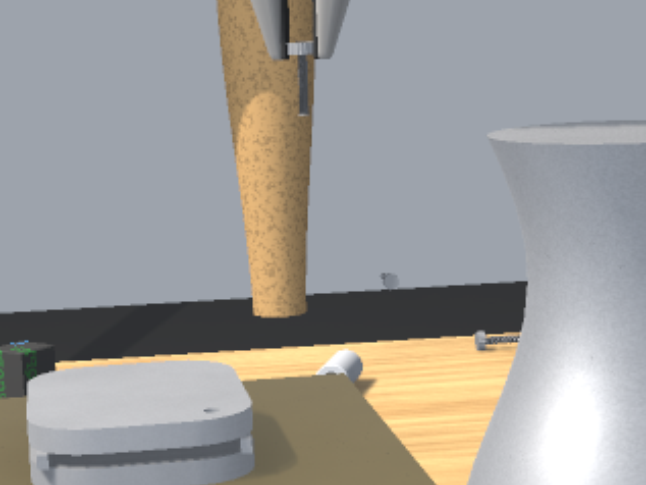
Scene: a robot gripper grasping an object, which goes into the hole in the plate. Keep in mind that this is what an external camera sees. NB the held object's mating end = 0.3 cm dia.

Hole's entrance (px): (211, 410)
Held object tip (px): (304, 115)
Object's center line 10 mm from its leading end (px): (302, 74)
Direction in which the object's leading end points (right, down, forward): [0.04, 0.98, 0.17]
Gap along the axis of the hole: 78.6 mm
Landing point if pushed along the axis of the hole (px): (317, 421)
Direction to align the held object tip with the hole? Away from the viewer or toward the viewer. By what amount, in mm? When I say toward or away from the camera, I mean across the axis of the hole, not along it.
Can't tell exactly from this view: probably between 15.0 mm away and 25.0 mm away. I'd look again from closer, or from another side.
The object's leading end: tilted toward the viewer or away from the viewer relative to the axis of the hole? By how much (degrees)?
Unclear from this view: somewhere between 26 degrees toward and 4 degrees away. I'd look again from closer, or from another side.
